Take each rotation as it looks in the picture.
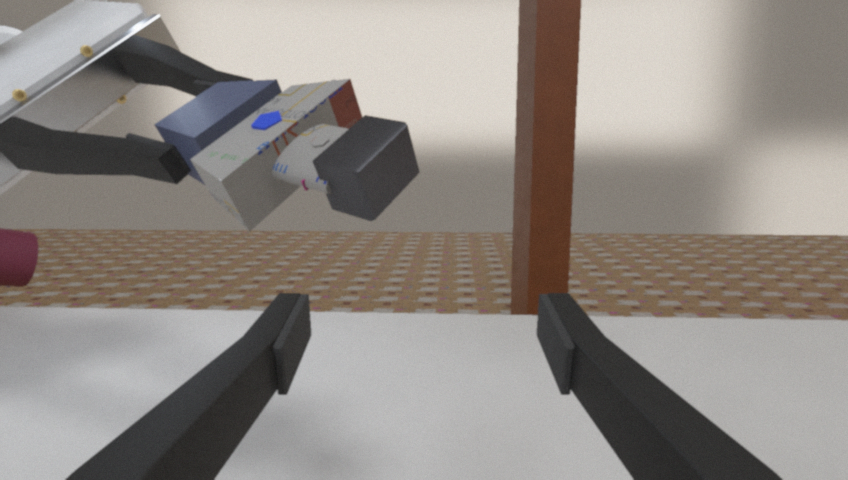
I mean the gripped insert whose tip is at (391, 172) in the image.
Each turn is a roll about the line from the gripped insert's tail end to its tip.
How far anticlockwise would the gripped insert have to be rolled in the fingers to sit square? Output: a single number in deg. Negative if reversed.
4

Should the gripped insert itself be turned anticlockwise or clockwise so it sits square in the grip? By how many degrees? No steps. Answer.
anticlockwise, 4°

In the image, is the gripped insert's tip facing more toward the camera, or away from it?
toward
